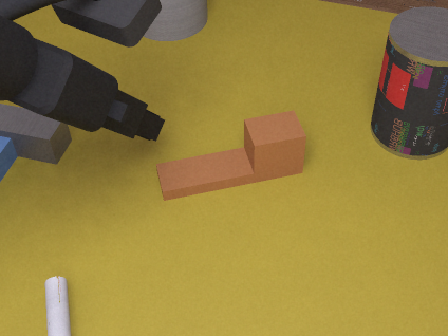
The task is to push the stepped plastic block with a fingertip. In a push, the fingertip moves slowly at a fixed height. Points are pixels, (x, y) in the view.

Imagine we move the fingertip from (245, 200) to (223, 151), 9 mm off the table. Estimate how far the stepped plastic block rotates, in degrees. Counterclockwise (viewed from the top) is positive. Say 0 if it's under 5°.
-41
